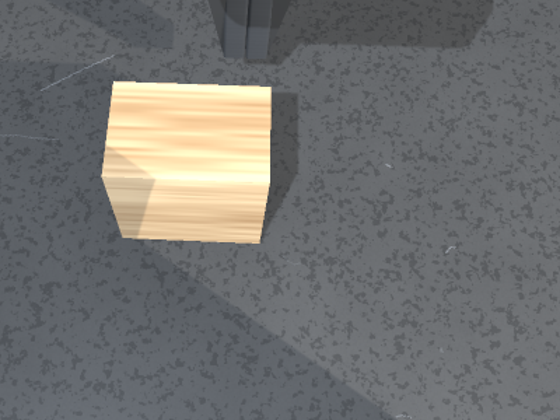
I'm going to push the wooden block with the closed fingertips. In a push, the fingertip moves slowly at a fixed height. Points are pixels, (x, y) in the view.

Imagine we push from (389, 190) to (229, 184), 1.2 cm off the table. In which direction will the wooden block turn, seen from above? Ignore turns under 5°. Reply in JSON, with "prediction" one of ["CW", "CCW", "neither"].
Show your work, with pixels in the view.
In the view, it goes mostly left.
The center of mass is at (191, 168). Projected to the push's height, it's at (192, 182).
The push's line passes through the center of mass.
Pushing left, through the center of mass, slides it with almost no turn.
Answer: {"prediction": "neither"}
